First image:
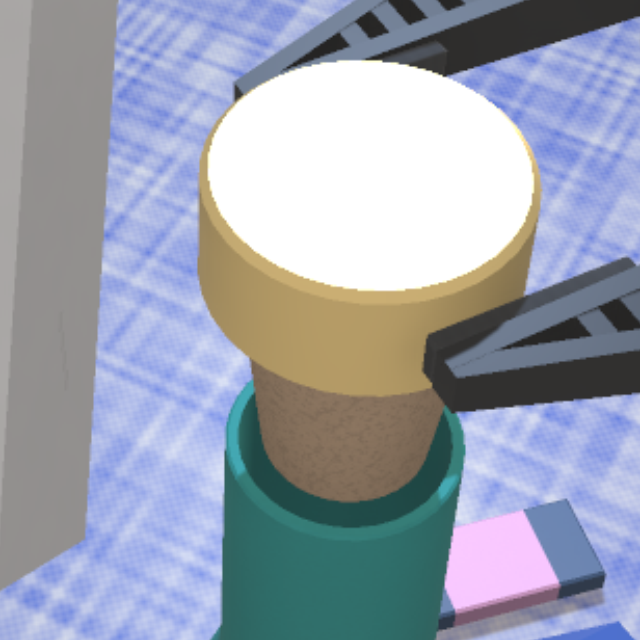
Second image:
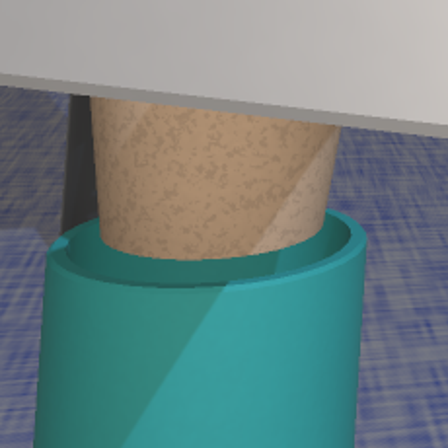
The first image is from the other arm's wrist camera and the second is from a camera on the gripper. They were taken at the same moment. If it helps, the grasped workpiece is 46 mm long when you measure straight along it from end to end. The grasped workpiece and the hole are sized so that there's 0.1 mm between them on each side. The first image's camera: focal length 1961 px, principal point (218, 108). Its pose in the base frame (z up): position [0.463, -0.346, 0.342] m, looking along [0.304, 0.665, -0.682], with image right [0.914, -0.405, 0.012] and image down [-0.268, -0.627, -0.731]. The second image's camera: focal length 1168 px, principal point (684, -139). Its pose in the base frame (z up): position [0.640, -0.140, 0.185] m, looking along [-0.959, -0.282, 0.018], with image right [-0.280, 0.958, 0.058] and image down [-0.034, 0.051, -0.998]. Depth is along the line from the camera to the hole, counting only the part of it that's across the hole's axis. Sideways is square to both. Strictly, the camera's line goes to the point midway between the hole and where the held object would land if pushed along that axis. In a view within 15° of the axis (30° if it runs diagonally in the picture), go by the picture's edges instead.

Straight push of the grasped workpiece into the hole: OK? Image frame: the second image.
Yes. It's lined up and straight, so slide it straight in.
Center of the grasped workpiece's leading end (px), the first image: (345, 431)
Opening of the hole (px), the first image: (345, 437)
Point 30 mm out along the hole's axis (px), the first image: (360, 274)
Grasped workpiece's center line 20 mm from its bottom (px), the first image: (355, 325)
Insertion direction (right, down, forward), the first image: [-0.01, 0.73, 0.68]
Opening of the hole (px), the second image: (214, 237)
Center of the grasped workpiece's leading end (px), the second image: (215, 226)
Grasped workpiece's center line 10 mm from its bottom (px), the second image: (221, 126)
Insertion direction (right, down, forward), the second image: [-0.06, 1.00, -0.02]
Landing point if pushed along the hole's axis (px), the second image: (214, 237)
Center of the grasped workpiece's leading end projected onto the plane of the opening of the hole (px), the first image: (345, 437)
